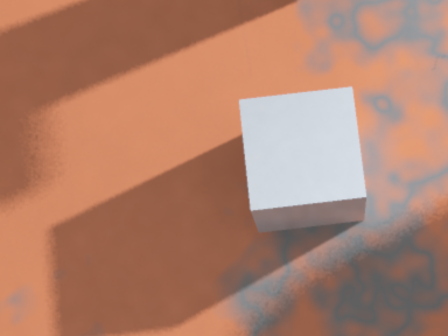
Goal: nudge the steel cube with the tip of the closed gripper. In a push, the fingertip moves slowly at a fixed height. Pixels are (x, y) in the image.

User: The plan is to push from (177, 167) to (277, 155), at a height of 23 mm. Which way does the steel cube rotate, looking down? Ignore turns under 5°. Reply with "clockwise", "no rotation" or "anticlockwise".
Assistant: no rotation
